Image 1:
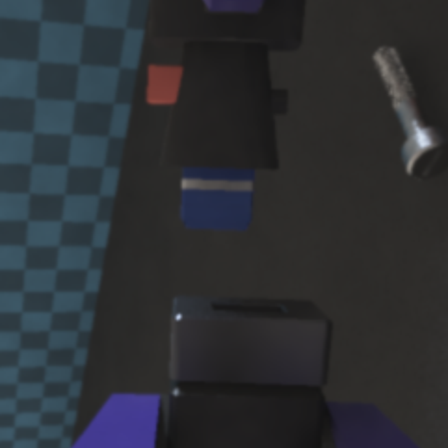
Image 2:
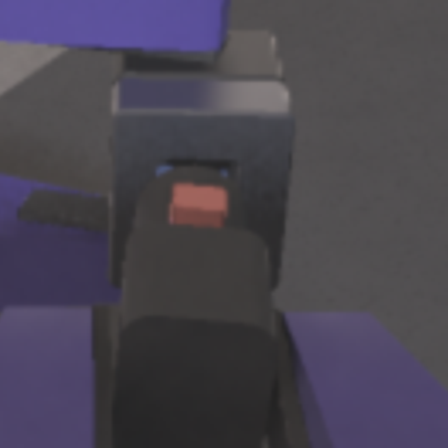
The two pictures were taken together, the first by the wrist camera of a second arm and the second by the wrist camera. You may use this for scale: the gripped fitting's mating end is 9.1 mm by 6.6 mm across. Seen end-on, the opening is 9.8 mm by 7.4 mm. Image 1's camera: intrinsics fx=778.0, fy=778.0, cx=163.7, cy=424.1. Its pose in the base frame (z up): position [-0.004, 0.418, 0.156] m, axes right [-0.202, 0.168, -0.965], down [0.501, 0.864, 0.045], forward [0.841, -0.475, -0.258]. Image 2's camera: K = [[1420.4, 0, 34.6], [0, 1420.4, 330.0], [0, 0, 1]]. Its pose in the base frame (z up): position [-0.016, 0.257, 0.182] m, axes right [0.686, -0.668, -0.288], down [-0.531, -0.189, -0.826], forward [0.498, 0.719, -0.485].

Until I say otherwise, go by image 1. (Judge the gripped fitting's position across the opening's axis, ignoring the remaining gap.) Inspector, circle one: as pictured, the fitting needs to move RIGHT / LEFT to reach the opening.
Right
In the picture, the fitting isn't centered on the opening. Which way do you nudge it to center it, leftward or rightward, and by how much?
Rightward, 4.9 mm
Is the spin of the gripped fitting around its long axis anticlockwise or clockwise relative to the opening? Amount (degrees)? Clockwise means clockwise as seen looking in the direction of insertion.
3 degrees clockwise
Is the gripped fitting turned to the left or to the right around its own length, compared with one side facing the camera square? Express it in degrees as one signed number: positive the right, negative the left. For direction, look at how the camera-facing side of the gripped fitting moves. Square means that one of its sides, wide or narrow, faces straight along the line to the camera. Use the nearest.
-1
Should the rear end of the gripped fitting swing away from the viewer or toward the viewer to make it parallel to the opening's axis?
Away
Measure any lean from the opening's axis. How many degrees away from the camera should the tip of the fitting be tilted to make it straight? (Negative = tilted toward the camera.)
-2°
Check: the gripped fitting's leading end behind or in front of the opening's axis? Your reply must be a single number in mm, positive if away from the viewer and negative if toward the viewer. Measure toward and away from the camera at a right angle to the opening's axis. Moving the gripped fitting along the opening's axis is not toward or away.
-2.1
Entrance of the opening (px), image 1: (248, 307)
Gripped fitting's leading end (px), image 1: (216, 227)
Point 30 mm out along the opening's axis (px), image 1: (262, 72)
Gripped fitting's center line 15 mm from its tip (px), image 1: (222, 105)
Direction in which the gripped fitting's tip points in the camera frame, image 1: [-0.03, 0.94, 0.33]
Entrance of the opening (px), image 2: (198, 205)
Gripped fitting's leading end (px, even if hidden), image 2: (187, 206)
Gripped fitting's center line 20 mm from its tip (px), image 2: (187, 311)
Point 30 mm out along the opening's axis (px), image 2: (213, 358)
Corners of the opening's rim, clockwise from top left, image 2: (165, 160), (237, 162), (230, 248), (160, 246)
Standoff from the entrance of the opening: 10.8 mm
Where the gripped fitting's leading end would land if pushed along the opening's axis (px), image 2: (183, 160)
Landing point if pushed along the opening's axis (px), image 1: (212, 307)
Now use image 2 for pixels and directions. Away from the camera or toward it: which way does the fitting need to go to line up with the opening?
away
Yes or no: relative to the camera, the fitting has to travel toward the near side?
No
